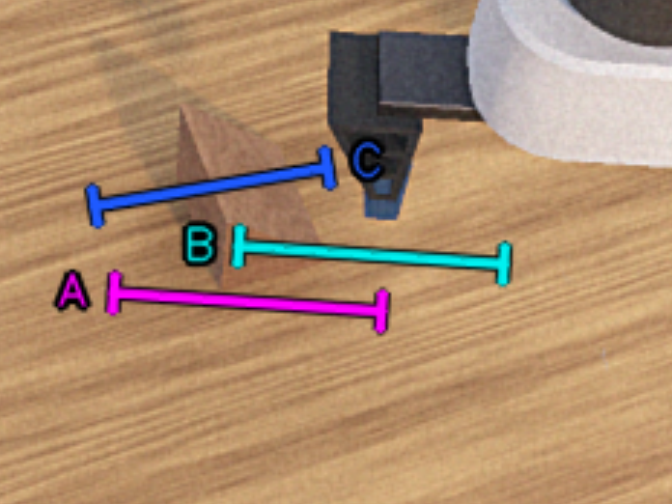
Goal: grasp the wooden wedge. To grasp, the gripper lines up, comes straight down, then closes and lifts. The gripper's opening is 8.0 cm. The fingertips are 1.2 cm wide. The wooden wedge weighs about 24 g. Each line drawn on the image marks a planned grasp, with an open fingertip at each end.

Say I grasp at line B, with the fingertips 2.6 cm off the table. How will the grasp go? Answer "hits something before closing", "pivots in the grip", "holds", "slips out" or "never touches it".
hits something before closing
